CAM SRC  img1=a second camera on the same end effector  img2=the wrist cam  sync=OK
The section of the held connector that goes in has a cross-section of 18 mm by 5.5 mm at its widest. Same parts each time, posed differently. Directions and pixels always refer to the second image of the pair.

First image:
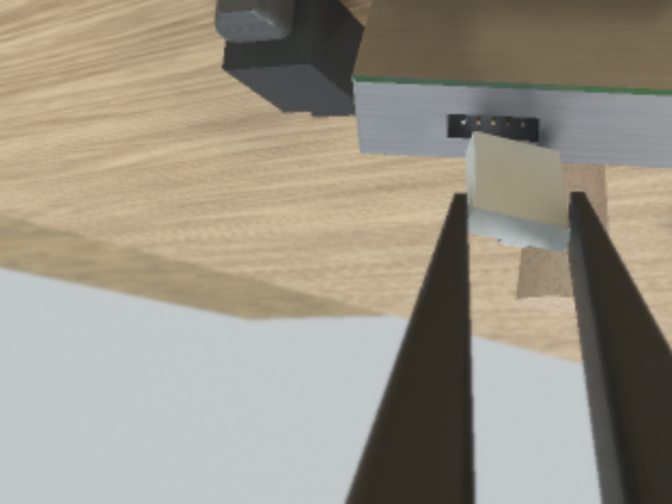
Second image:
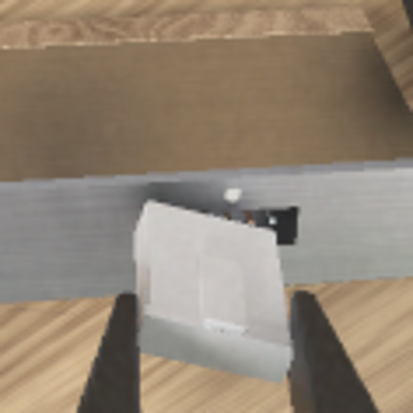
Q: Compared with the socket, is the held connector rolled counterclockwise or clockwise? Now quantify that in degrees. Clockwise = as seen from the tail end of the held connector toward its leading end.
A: 17 degrees clockwise
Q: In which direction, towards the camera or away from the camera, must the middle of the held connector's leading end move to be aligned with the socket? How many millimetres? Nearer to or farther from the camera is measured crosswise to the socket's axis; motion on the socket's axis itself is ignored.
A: 3.6 mm away
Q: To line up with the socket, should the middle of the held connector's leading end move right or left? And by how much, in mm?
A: 3.4 mm right
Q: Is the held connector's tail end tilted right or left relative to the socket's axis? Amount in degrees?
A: 6 degrees left
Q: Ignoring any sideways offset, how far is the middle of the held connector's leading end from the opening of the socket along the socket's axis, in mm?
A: 3.7 mm

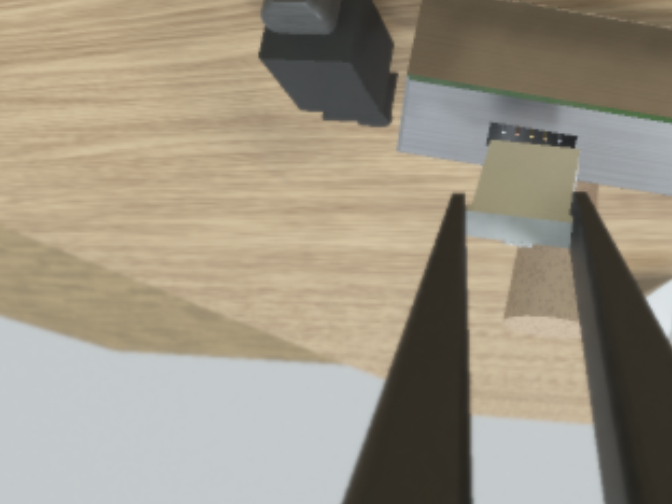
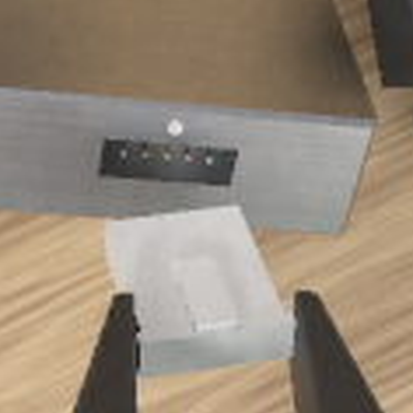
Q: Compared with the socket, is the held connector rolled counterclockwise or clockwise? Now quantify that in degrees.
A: 9 degrees counterclockwise
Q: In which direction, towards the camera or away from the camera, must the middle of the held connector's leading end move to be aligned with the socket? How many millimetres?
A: 3.5 mm towards
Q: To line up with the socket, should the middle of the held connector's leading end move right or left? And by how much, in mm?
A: 1.2 mm right
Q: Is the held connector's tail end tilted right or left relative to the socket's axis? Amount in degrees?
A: 7 degrees right
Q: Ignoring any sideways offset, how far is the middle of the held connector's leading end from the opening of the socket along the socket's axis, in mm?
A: 9.9 mm
